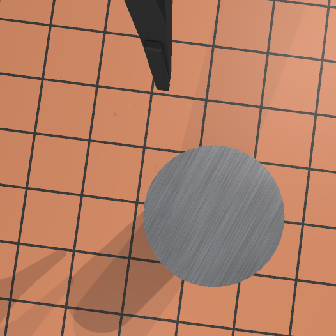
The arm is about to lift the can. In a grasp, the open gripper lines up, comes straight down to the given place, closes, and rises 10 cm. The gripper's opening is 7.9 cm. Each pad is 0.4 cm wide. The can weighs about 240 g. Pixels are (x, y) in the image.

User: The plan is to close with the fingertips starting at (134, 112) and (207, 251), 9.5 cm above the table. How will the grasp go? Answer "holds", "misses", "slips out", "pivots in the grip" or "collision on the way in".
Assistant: collision on the way in
